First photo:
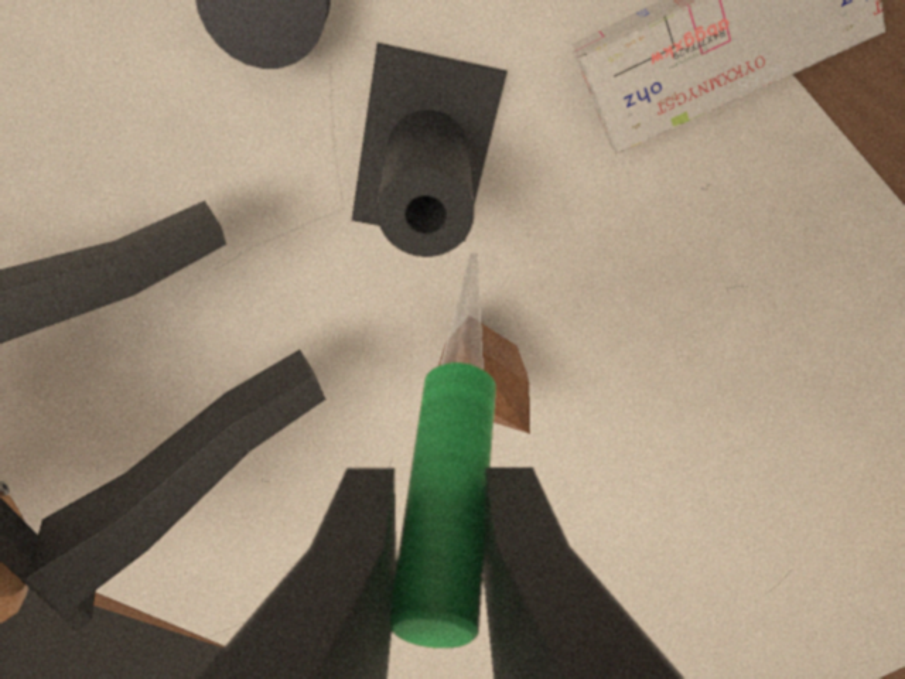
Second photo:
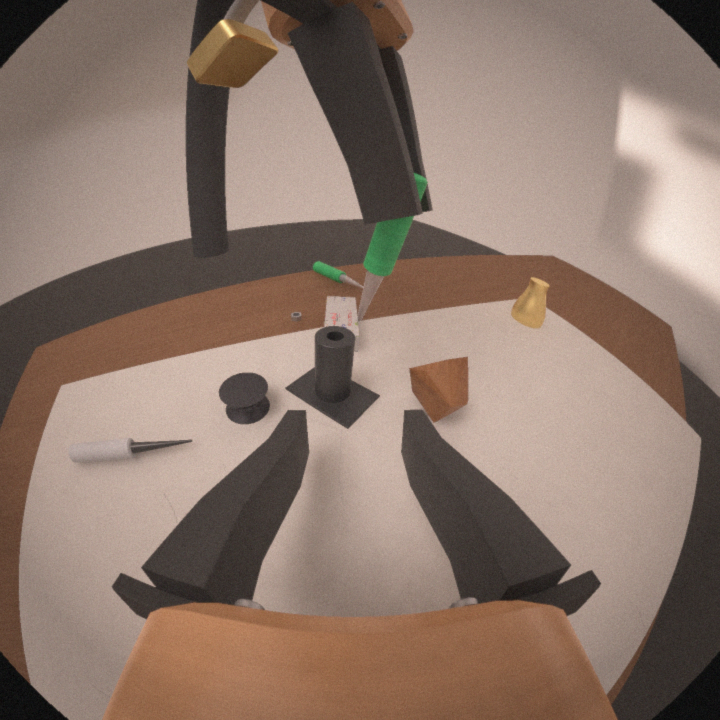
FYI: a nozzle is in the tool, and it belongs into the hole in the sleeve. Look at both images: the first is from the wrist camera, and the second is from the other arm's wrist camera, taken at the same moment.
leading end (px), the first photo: (474, 255)
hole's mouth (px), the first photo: (425, 214)
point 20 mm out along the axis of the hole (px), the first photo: (424, 253)
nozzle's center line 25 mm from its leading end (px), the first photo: (466, 329)
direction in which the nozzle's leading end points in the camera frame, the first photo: [0.09, -0.75, 0.66]
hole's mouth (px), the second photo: (335, 335)
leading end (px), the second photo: (357, 324)
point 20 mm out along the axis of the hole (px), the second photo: (336, 305)
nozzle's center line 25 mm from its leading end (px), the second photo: (369, 291)
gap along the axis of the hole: 4.8 mm
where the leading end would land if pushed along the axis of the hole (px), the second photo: (356, 330)
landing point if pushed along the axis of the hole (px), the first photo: (473, 246)
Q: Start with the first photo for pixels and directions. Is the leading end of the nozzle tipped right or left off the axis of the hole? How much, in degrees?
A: right, 7°
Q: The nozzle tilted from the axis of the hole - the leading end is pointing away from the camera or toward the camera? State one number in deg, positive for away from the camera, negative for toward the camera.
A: -14
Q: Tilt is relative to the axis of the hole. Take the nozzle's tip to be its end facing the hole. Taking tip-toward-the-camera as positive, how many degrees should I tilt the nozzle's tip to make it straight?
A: -14 degrees
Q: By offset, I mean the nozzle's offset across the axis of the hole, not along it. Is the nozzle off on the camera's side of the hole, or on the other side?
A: the other side
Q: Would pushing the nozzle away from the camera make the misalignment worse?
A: Yes
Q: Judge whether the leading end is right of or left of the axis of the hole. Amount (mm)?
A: right, 11.7 mm
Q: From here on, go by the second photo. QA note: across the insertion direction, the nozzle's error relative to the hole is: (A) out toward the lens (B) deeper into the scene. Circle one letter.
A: B
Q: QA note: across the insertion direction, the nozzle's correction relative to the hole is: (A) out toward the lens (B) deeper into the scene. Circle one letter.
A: A
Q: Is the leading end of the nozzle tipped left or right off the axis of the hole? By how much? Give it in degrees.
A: left, 10°
